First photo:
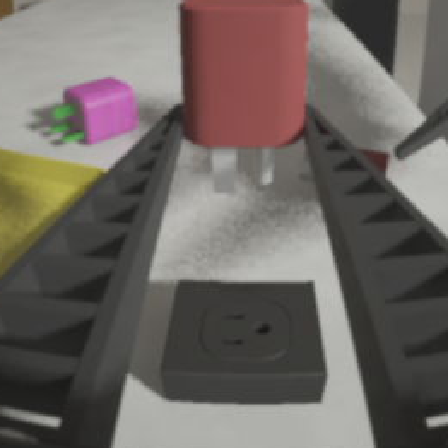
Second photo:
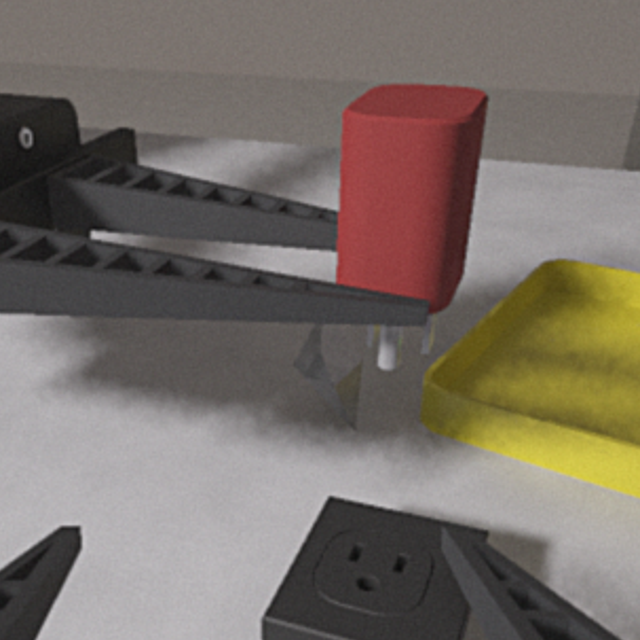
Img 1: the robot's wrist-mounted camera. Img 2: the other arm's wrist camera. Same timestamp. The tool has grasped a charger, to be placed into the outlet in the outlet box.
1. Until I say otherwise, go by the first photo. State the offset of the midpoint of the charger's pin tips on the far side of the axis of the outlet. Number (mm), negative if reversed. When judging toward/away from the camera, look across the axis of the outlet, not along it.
0.2
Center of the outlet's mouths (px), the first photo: (246, 328)
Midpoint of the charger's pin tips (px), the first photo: (243, 181)
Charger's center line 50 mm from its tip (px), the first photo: (243, 8)
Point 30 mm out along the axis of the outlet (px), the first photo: (246, 269)
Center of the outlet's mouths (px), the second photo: (373, 569)
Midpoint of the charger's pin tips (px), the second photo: (394, 354)
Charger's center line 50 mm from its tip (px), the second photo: (416, 113)
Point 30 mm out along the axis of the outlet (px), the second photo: (381, 480)
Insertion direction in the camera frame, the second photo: [0.02, 0.80, 0.60]
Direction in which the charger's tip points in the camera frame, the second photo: [0.02, 0.80, 0.60]
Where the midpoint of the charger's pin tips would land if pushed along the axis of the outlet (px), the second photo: (375, 567)
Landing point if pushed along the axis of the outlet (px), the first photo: (243, 327)
